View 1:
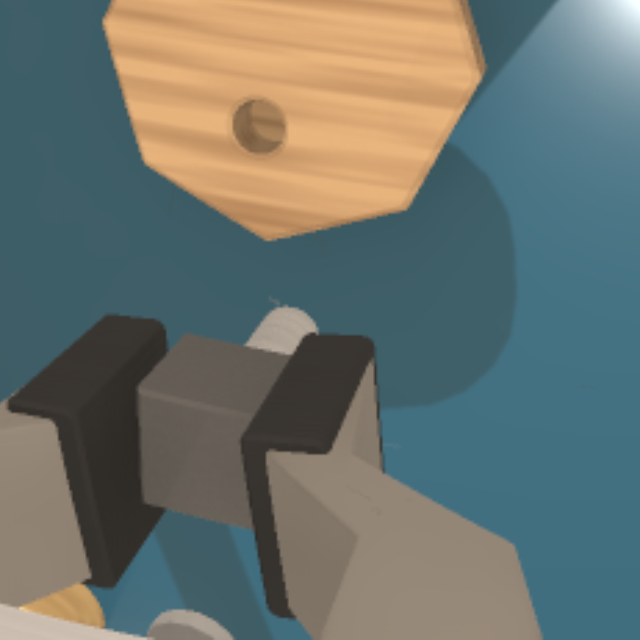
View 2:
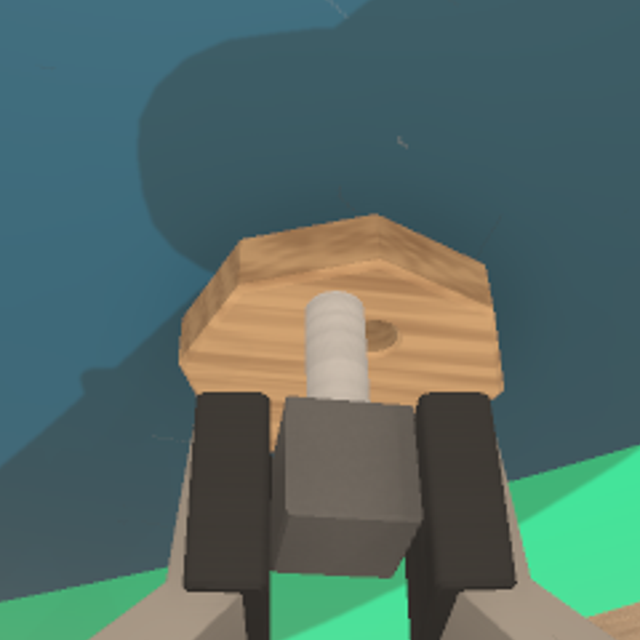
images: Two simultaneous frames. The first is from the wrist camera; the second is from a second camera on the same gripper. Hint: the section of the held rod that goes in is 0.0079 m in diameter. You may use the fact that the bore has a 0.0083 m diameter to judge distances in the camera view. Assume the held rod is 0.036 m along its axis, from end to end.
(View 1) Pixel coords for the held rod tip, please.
(290, 333)
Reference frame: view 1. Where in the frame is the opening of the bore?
(257, 128)
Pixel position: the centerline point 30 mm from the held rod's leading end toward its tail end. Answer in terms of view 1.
(220, 440)
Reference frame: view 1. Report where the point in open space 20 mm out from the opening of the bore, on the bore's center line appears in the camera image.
(210, 159)
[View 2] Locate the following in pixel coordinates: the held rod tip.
(334, 311)
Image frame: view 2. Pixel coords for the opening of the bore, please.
(373, 339)
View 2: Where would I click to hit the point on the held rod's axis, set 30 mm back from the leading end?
(341, 505)
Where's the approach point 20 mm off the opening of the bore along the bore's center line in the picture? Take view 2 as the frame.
(380, 439)
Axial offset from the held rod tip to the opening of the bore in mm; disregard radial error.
16 mm
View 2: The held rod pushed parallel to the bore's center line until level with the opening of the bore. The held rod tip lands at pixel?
(331, 228)
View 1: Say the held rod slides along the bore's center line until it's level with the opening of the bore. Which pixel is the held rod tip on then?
(318, 290)
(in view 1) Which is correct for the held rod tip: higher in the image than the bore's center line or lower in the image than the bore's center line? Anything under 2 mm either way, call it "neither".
Lower
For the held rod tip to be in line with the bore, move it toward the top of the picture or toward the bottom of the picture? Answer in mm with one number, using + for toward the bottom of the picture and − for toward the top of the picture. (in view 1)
-25
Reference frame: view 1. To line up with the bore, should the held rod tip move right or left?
Left
